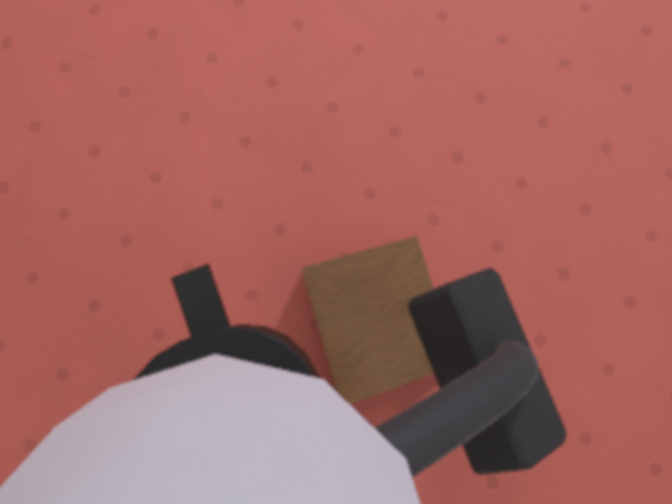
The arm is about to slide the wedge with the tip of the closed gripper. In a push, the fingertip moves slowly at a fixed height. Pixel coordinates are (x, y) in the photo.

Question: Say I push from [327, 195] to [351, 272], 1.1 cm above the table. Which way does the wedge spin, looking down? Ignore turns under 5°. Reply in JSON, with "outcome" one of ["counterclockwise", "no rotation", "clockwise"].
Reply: {"outcome": "no rotation"}
